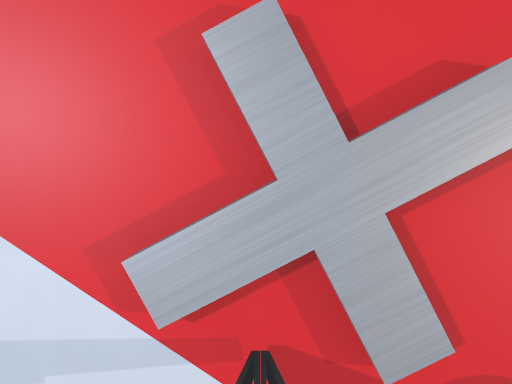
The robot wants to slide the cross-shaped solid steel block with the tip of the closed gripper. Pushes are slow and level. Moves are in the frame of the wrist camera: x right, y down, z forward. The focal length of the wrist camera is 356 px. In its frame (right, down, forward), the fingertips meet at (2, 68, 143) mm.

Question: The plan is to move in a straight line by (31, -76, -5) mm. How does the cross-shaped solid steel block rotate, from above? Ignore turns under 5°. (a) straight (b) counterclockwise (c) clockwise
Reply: a

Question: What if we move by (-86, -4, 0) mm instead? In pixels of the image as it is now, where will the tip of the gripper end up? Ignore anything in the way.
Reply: (46, 350)

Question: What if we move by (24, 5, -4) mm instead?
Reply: (320, 377)
